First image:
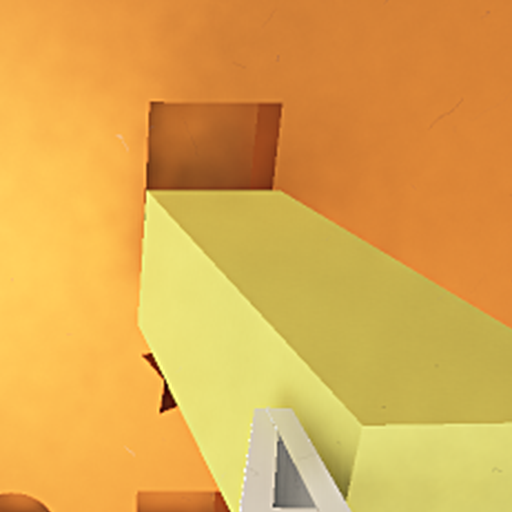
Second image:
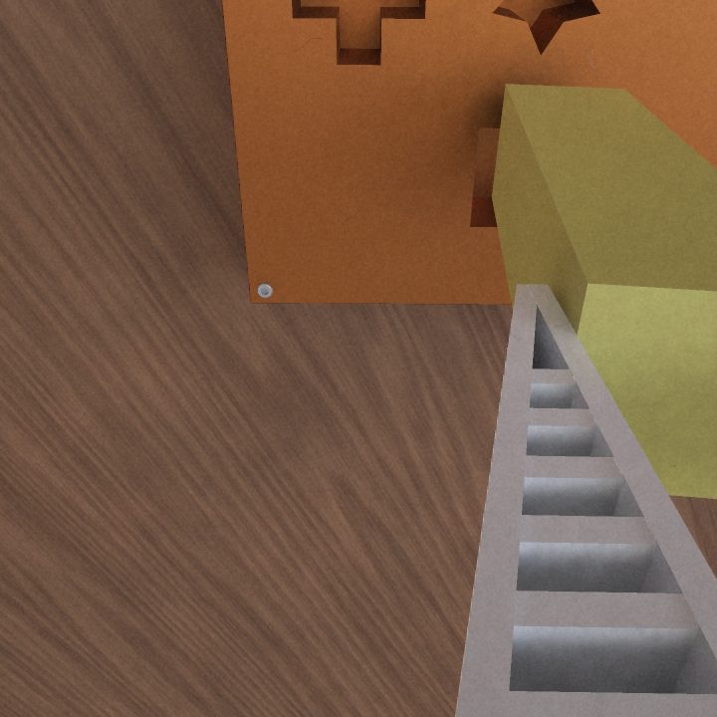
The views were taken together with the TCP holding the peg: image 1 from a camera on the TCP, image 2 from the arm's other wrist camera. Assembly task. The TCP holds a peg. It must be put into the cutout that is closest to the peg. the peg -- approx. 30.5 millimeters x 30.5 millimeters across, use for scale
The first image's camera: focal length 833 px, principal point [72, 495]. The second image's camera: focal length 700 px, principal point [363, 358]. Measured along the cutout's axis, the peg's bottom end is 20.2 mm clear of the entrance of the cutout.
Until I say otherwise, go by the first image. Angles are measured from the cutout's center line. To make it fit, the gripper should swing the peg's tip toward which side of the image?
Right
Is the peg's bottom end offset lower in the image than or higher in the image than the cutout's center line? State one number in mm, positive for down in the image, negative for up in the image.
16.3
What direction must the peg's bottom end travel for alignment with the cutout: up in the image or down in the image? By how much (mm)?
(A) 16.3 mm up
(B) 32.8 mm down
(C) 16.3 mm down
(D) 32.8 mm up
A
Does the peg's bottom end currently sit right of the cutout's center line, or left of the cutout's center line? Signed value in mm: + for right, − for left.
-2.4
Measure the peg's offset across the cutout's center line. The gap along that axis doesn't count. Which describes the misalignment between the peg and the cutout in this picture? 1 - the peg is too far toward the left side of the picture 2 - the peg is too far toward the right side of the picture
1
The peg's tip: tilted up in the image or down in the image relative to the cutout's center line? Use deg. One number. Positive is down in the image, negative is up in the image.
-1.3
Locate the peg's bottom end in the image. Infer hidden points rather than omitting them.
[207, 259]
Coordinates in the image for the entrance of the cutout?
[210, 172]
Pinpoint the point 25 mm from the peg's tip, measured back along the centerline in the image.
[235, 290]
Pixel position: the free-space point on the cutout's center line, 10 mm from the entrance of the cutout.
[216, 178]
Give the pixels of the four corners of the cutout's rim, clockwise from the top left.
[149, 102], [282, 102], [267, 238], [143, 238]
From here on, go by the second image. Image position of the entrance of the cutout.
[524, 179]
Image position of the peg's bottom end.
[554, 145]
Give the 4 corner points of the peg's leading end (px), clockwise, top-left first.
[505, 83], [624, 88], [600, 202], [491, 196]
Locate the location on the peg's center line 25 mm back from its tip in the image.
[569, 172]
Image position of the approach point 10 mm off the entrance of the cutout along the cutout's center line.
[531, 190]
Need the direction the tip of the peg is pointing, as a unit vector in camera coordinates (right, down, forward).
[0.09, -0.52, 0.85]
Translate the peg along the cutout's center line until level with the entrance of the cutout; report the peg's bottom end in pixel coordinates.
[539, 125]
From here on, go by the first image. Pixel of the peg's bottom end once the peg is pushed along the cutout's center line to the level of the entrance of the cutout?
[195, 241]
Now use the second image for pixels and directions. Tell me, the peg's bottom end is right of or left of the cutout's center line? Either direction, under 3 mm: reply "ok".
ok
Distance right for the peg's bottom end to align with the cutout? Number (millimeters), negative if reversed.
-2.4
